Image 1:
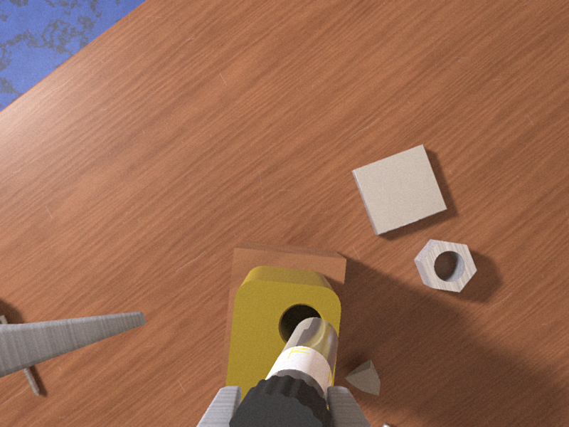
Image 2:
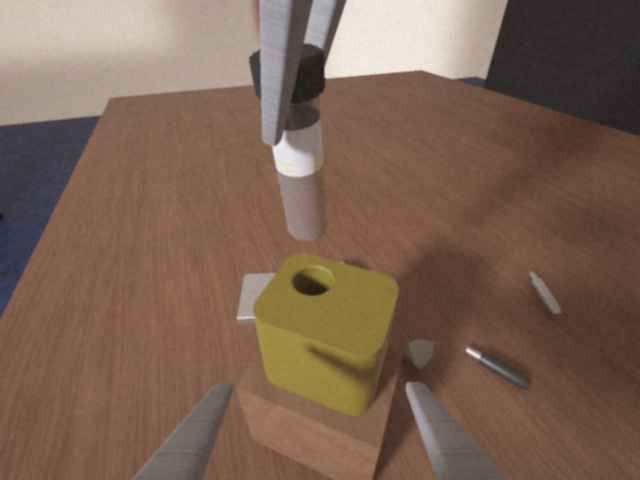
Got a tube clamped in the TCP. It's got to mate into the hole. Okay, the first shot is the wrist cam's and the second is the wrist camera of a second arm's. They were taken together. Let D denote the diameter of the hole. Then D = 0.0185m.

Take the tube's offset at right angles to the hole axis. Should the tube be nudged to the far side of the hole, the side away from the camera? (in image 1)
Yes
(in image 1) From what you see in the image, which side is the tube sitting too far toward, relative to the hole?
The right
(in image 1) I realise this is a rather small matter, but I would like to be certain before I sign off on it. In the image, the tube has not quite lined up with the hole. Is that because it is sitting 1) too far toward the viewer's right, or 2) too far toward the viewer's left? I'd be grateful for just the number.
1
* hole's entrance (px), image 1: [301, 326]
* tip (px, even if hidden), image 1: [315, 339]
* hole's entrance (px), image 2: [312, 279]
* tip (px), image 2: [307, 227]
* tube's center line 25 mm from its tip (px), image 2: [302, 180]
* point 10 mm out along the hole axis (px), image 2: [312, 263]
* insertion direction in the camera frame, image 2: [0.01, 0.79, 0.61]
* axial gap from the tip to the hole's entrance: 26 mm
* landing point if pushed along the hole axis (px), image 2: [309, 273]
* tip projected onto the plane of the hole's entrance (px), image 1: [310, 320]
